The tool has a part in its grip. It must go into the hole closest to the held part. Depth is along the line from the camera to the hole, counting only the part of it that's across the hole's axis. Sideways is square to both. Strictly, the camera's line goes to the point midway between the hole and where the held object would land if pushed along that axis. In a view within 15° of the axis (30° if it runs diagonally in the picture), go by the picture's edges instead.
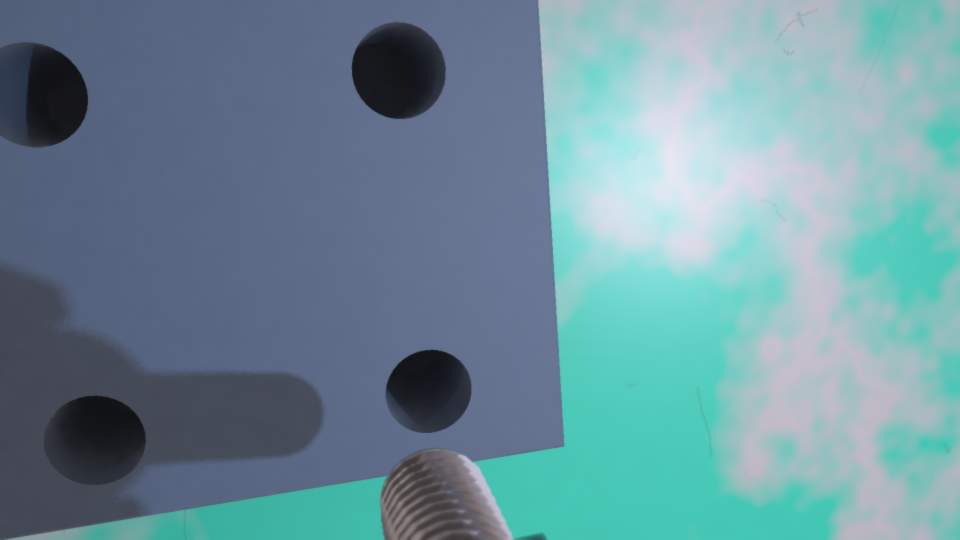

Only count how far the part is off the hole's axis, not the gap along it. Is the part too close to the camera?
No.
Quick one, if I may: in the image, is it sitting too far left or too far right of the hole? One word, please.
left
